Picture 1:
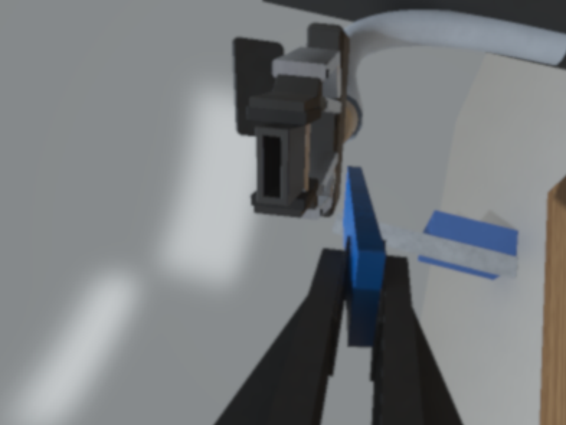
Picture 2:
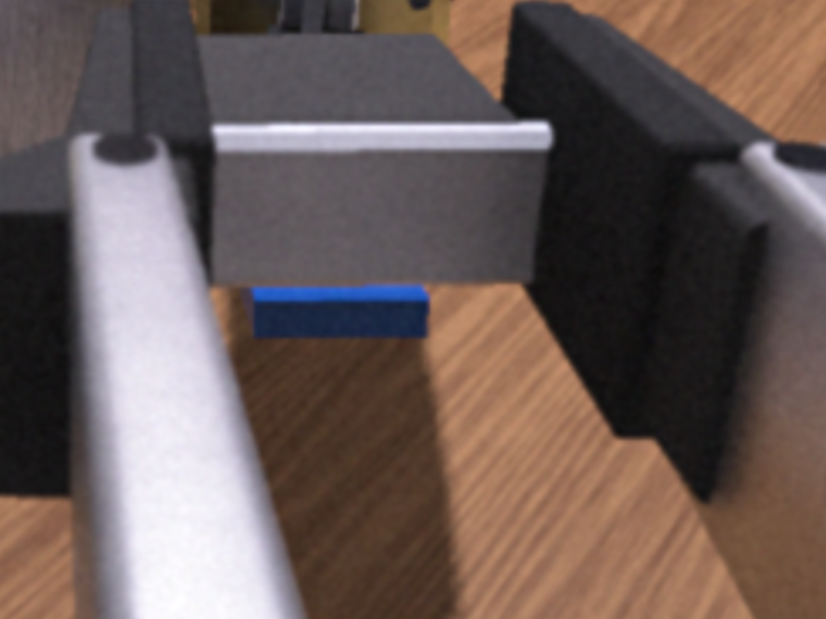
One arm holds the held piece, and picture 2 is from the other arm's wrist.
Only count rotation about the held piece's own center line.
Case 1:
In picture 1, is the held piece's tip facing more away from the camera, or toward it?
away
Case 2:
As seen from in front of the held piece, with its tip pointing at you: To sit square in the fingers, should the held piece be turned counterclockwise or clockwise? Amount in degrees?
0°
